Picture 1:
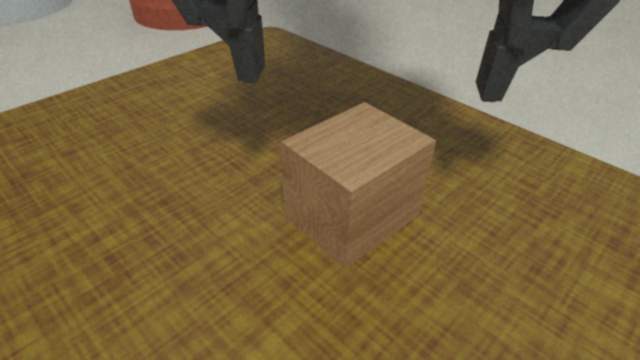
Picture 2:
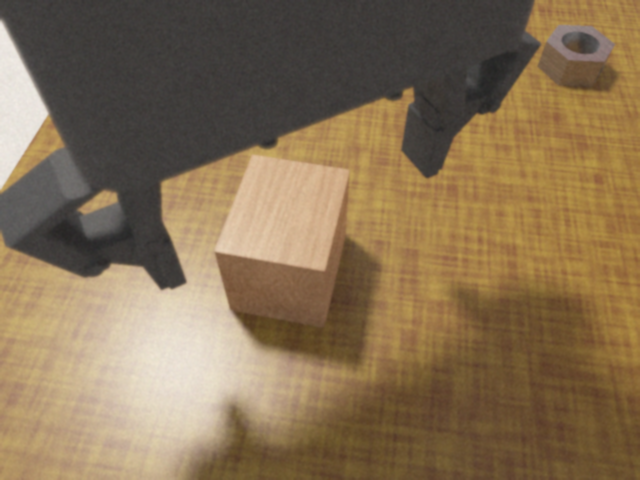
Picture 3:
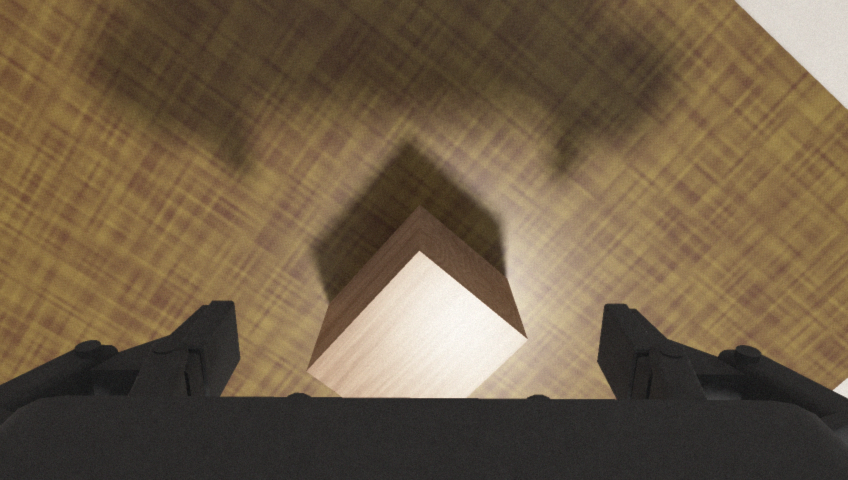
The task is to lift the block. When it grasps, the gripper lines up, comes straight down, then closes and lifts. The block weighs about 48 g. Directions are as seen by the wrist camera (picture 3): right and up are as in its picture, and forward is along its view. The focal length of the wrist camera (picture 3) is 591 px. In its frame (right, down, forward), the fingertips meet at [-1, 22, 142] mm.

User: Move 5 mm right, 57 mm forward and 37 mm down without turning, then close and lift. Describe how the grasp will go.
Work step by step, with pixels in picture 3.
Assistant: Open fingertips: [306, 414] and [565, 416]
Their height above the table: 18 mm
Way in: clear.
The fingers overlap it by 24 mm from their tips.
They only catch its edge, so the first finger pushes it aside.
Answer: A finger catches its edge, and pushes it aside.

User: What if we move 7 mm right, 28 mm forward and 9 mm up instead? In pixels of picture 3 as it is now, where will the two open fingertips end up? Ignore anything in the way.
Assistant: [292, 284] and [595, 287]

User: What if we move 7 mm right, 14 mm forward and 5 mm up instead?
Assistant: [280, 305] and [610, 307]

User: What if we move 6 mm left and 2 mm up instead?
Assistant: [212, 321] and [574, 324]

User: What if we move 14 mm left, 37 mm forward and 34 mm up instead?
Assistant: [229, 199] and [517, 202]

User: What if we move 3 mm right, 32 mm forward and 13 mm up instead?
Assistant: [284, 269] and [579, 272]

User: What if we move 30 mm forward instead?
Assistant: [270, 314] and [569, 317]

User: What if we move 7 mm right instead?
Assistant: [266, 330] and [628, 333]
